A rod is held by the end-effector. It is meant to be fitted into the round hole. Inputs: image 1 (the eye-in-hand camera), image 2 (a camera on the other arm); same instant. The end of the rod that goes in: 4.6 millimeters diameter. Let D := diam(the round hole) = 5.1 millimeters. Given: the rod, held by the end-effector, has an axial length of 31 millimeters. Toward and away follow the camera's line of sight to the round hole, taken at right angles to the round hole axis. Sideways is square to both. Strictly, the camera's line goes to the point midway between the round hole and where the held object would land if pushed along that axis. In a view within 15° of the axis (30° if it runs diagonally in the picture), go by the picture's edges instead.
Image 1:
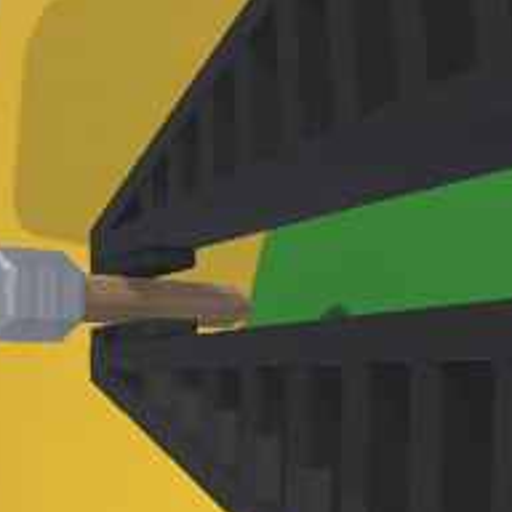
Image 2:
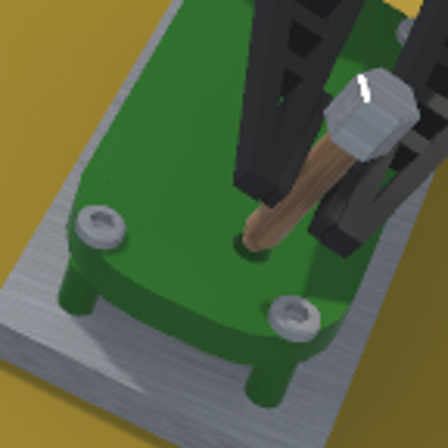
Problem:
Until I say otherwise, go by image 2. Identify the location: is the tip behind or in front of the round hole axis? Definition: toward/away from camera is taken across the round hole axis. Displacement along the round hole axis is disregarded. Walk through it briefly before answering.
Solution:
Image 2: tip at (251, 243), round hole at (253, 246)
Image 1: tip at (244, 307), round hole at (332, 328)
Let g be the gap along the axis, d the offset away from image 2's camera, and s the offset to the right in image 2
s ≈ -0.4 mm
In image 2 it looks 0.3 mm out along the axis: 0.72 g + 0.7 d = 0.3
In image 1 it looks 9.4 mm out along the axis: 0.72 g - 0.65 d - 0.23 s = 9.4
Solving: g = 6.9 mm, d = -6.7 mm
=> In front
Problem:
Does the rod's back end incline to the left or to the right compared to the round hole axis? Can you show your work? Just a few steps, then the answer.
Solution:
Tip at (251, 243)
30 mm back along its center line: (387, 97)
If it were straight, that would be at (319, 67)
The difference has a component of 74.0 px to the right
At about 9.15 px/mm, that's 74.0 / 9.15 = 8.1 mm
Its back end leans asin(8.1 / 30) = 16° that way, so its tip points to the left
=> Right
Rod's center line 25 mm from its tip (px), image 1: (43, 296)
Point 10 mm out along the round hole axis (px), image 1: (265, 297)
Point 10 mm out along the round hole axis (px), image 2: (274, 192)
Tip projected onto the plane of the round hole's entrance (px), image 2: (236, 280)
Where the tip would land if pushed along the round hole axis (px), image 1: (288, 327)
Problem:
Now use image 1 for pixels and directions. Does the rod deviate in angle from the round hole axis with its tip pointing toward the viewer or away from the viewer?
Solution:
Away
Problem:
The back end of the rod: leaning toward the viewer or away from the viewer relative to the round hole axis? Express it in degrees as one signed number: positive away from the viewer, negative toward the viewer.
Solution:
-7
